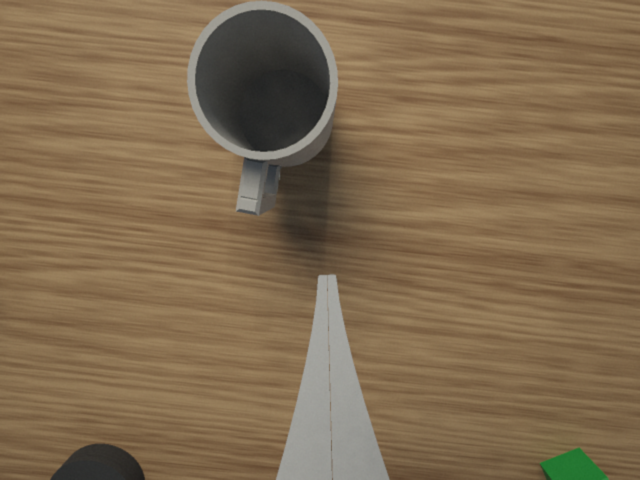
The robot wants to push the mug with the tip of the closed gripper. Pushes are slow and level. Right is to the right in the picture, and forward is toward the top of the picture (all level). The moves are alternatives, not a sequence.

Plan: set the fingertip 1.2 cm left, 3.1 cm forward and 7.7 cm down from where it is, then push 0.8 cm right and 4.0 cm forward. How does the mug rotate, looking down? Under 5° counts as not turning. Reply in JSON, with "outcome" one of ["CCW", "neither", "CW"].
{"outcome": "CCW"}

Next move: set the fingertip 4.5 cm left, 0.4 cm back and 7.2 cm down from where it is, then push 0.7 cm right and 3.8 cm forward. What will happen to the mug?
It slides along with almost no turn.

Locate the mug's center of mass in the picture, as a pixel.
(275, 116)
